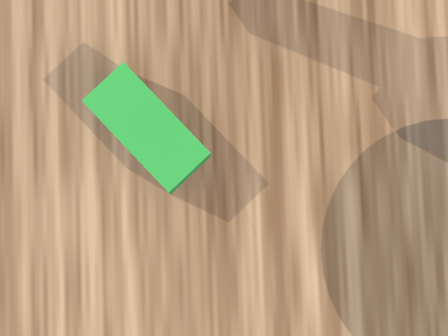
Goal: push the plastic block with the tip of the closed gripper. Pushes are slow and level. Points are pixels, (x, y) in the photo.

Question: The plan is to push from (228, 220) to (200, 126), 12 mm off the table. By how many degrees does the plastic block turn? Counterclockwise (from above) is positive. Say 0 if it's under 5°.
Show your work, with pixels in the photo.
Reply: In the photo, it goes mostly up.
The center of mass is at (147, 129).
The push's line passes right of the center of mass.
Pushing up, right of the center of mass, turns it counterclockwise.
Answer: 23
